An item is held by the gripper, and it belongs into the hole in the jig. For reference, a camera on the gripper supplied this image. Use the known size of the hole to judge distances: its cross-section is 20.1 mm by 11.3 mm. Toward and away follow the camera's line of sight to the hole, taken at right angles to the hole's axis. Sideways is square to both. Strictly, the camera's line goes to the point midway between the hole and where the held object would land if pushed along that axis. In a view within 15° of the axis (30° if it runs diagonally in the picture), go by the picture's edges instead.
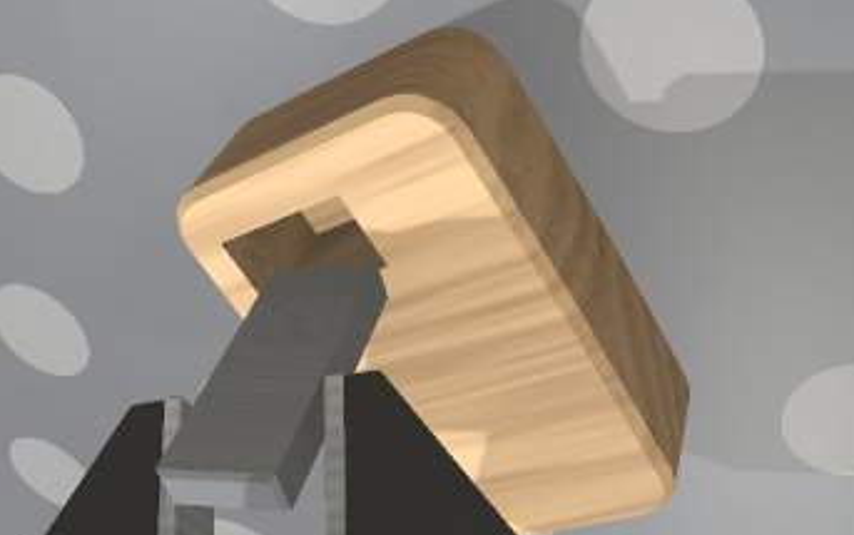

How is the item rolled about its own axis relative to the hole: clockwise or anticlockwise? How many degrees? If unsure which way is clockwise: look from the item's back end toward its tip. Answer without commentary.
clockwise, 18°

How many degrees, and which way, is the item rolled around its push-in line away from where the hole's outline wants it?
18° clockwise.

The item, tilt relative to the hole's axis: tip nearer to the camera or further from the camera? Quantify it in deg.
further, 2°

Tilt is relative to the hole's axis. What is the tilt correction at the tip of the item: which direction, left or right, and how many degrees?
Right, 2°

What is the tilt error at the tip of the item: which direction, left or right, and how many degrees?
Left, 2°

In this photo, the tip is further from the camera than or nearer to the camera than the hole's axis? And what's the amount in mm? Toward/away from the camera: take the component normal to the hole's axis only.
further, 0.5 mm

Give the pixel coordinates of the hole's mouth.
(301, 254)

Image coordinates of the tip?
(332, 279)

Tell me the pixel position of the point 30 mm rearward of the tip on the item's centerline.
(244, 446)

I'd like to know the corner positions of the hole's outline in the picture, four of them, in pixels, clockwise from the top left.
(220, 243), (338, 194), (388, 266), (269, 308)

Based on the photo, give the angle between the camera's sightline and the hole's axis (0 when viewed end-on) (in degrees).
43°

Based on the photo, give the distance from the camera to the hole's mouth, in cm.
13.4 cm

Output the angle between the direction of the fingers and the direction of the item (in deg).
28°

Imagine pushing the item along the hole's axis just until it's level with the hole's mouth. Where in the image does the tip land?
(333, 277)
